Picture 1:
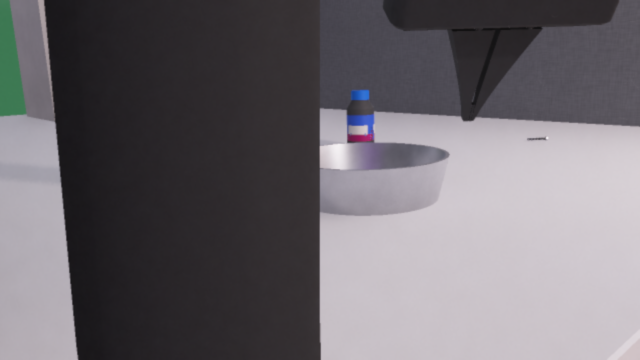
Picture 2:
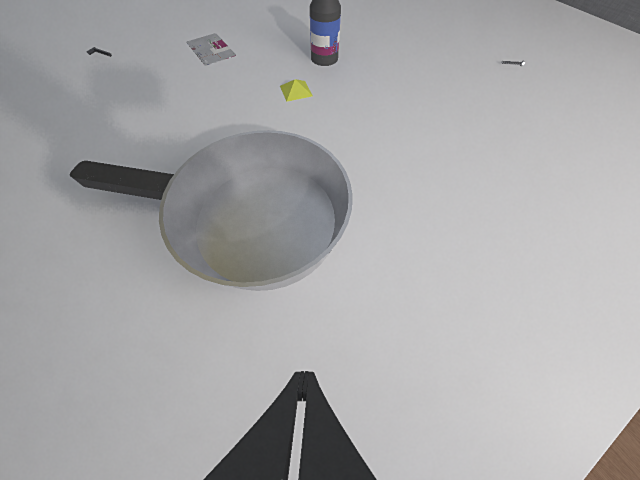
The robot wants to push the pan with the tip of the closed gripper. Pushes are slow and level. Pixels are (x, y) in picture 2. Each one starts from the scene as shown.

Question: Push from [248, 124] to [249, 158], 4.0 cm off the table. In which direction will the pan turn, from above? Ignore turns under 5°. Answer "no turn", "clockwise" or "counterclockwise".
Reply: no turn

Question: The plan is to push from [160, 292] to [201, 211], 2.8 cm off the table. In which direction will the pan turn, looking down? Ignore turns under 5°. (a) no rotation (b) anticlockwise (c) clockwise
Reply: c

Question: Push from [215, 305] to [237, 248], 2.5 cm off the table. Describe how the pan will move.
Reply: It slides along with almost no turn.

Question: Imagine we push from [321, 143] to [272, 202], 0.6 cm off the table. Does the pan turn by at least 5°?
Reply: No.

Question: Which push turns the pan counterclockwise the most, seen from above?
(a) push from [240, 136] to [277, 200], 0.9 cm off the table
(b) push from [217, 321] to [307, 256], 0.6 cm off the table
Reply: (b)

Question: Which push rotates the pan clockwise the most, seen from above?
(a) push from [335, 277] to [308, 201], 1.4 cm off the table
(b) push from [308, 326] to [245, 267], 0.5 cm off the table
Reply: (b)
